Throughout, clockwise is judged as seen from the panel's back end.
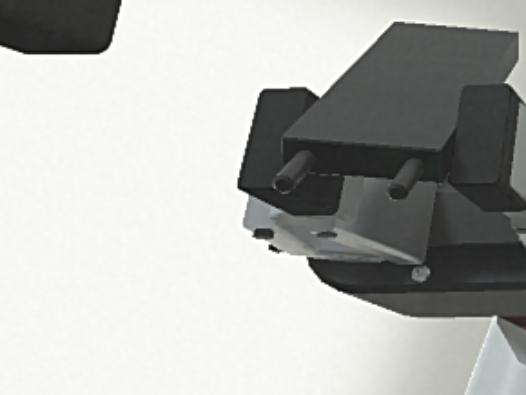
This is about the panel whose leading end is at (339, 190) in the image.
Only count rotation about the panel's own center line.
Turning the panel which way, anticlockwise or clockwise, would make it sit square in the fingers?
clockwise
